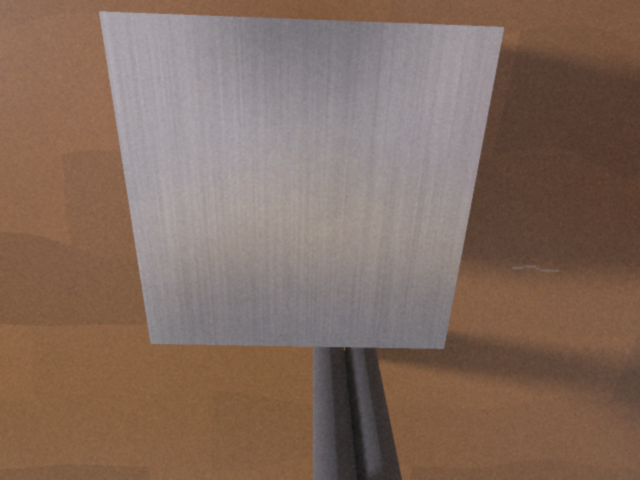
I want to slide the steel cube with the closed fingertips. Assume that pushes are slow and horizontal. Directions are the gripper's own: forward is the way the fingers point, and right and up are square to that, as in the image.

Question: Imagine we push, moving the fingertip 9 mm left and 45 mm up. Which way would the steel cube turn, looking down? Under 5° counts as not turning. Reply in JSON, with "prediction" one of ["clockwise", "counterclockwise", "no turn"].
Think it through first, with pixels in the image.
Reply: The push goes from (343, 353) to (312, 185).
In the image, it goes mostly up.
The center of mass is at (303, 164). Projected to the push's height, it's at (305, 145).
The push's line passes through the center of mass.
Pushing up, through the center of mass, slides it with almost no turn.
Answer: {"prediction": "no turn"}
